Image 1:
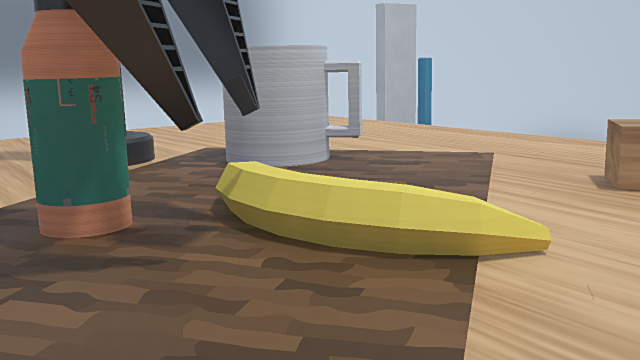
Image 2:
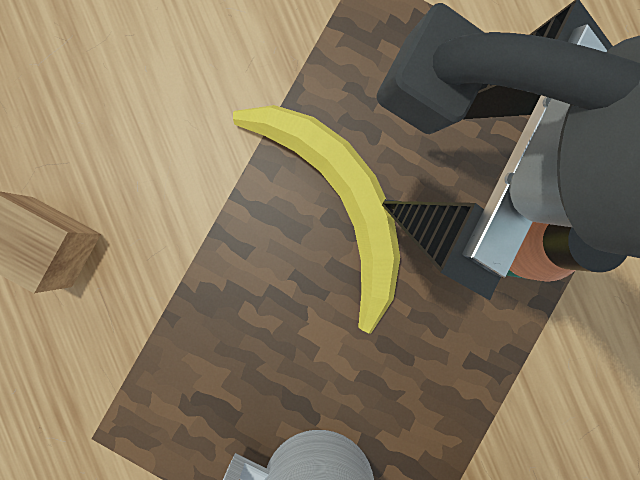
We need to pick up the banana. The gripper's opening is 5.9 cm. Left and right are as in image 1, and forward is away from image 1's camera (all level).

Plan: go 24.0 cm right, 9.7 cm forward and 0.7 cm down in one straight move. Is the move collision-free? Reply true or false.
true
